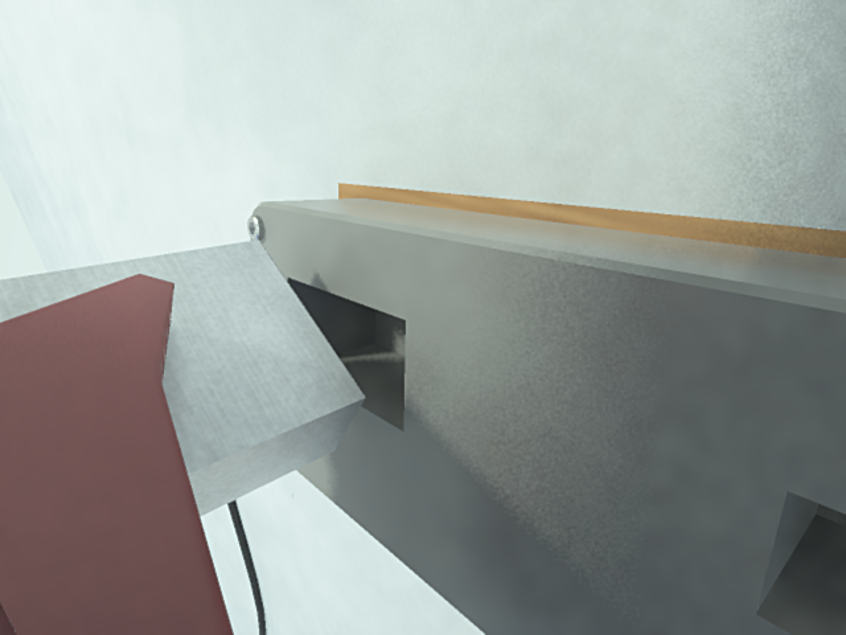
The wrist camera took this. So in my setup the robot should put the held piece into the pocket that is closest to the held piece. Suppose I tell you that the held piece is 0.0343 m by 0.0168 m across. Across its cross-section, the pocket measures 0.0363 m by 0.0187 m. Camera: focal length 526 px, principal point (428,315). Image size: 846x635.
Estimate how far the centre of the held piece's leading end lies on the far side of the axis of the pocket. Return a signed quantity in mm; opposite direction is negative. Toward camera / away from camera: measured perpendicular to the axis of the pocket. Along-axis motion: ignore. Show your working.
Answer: Leading end at (297,343), pocket at (339,346)
Gap along the axis ≈ 7.5 mm
Pushed straight in, it lands at (335,335)
Its miss has a component of 1.5 px away from the camera
Scale that way ≈ 2.9 px/mm
Offset = 1.5 / 2.9 = 0.5 mm
Final answer: 0.5
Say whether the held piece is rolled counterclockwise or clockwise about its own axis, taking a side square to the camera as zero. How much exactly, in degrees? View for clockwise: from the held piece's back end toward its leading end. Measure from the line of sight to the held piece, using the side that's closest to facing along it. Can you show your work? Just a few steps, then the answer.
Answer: Across its leading end, its midline runs from (251,273) to (350,425)
Square to the camera, that would run from (267,247) to (328,439)
So it's rolled about 31° counterclockwise
Final answer: counterclockwise, 31°
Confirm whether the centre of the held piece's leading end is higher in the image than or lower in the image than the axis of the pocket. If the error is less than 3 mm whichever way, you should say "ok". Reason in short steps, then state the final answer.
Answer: Leading end at (297,343), pocket at (339,346)
Gap along the axis ≈ 7.5 mm
Pushed straight in, it lands at (335,335)
Its miss has a component of 11.6 px up in the image
Scale that way ≈ 5.58 px/mm
Offset = 11.6 / 5.58 = 2.1 mm
Final answer: ok
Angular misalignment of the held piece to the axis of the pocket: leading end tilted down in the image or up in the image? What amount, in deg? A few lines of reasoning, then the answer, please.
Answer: Leading end at (297,343)
20 mm back along its center line: (176,381)
If it were straight, that would be at (174,372)
The difference has a component of 9.4 px down in the image
At about 6.88 px/mm, that's 9.4 / 6.88 = 1.4 mm
Its back end leans asin(1.4 / 20) = 4° that way, so its leading end points up in the image
Final answer: up, 4°
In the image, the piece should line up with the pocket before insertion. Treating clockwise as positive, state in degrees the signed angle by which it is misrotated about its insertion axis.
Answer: +36°
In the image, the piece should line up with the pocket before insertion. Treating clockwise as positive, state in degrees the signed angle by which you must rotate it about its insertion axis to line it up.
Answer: -36°
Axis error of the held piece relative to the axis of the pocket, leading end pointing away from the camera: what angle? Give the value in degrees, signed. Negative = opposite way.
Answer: 0
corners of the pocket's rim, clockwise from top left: (287,276), (405,320), (403,432), (291,365)
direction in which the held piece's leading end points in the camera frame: [0.71, -0.24, 0.66]
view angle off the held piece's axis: 63°
